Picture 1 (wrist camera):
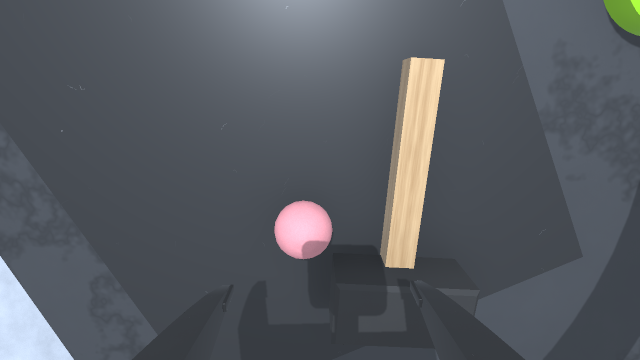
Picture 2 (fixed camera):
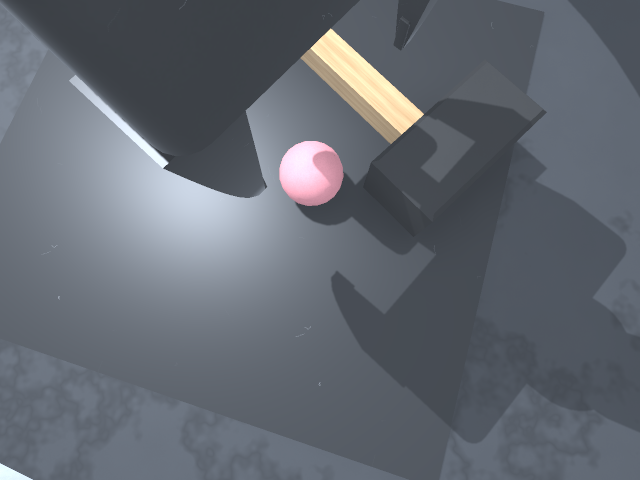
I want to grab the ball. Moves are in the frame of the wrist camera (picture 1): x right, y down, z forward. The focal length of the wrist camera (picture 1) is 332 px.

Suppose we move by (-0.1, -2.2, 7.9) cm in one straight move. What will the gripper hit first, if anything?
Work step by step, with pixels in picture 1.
Path of the gripper's tip: (322, 286) to (320, 227)
Height above the table: 8.7 cm to 0.5 cm
After 6.6 cm, a finger hits the mallet at (388, 237).
Answer: The mallet

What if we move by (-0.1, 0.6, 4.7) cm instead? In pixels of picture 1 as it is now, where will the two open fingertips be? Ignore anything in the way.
(250, 274) and (390, 271)

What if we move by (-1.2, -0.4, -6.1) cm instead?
(160, 331) and (421, 325)

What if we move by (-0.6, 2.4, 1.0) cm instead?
(228, 323) and (395, 319)

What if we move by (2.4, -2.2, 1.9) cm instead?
(281, 242) and (441, 239)

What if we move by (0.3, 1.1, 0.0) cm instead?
(239, 307) and (415, 303)

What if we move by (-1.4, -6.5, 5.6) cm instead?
(235, 174) and (370, 171)
